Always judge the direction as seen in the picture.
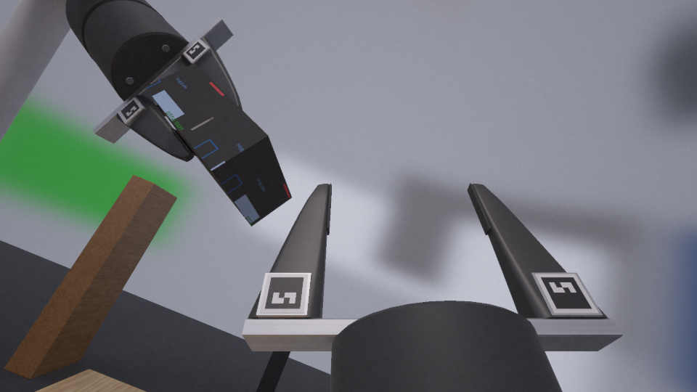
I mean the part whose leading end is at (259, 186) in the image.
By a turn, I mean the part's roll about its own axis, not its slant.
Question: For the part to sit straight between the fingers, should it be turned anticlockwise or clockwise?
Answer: anticlockwise
